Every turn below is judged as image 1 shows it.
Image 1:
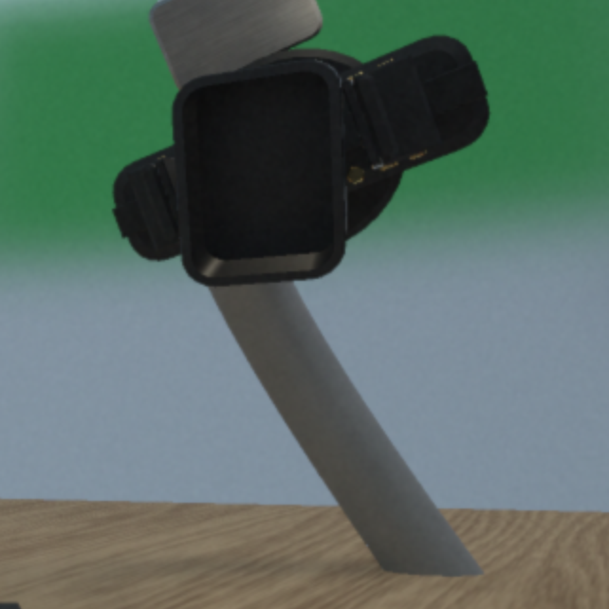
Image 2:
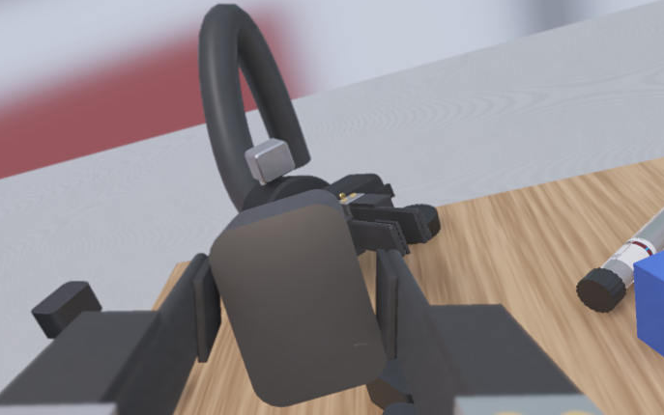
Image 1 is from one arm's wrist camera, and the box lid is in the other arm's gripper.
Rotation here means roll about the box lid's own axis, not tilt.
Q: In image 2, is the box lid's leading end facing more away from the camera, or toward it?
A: away
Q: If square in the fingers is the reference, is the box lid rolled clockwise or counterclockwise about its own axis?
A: clockwise
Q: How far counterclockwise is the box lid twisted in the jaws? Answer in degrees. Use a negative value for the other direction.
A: -16.3
